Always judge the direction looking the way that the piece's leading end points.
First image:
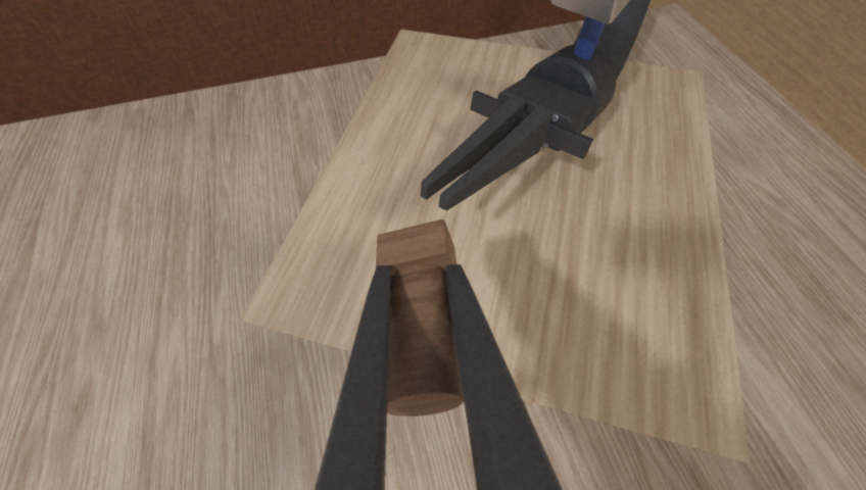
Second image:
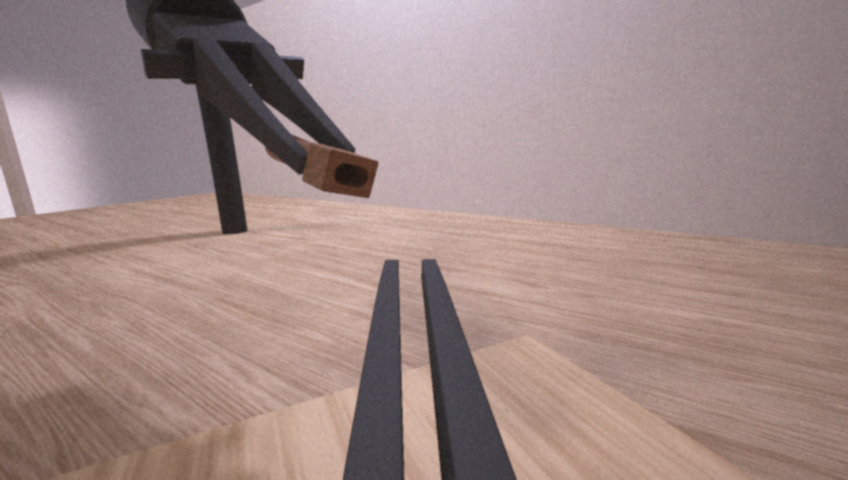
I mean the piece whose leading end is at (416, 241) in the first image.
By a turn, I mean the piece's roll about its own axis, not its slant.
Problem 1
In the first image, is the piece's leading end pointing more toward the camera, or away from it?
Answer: Away
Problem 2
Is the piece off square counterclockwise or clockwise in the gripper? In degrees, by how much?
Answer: 19° counterclockwise
